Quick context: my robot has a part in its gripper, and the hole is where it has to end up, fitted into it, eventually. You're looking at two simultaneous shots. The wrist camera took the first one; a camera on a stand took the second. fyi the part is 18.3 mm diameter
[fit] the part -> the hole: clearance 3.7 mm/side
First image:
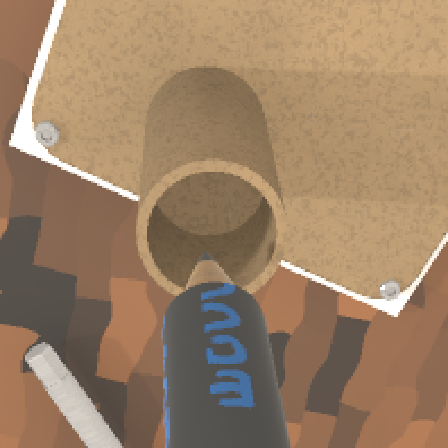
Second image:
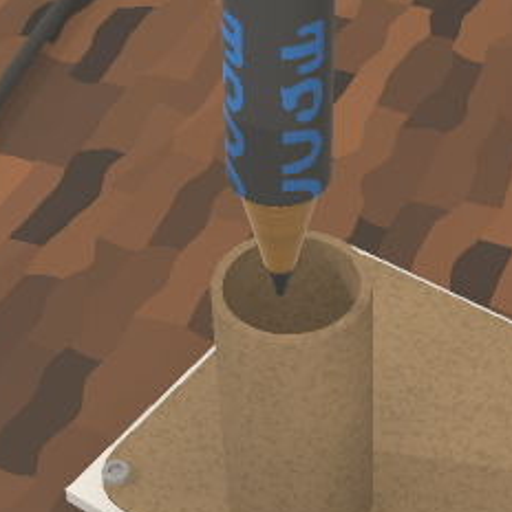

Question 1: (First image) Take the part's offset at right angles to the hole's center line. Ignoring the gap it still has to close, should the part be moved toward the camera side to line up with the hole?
Yes

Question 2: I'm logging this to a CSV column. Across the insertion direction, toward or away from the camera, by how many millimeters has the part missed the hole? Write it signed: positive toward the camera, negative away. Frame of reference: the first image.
-3.6

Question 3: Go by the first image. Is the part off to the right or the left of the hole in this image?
The left

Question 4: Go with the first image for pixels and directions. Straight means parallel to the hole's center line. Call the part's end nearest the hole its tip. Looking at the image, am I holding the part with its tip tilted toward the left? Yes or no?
Yes

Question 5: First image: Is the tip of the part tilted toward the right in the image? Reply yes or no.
no

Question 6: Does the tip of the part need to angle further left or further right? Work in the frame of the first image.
Further right
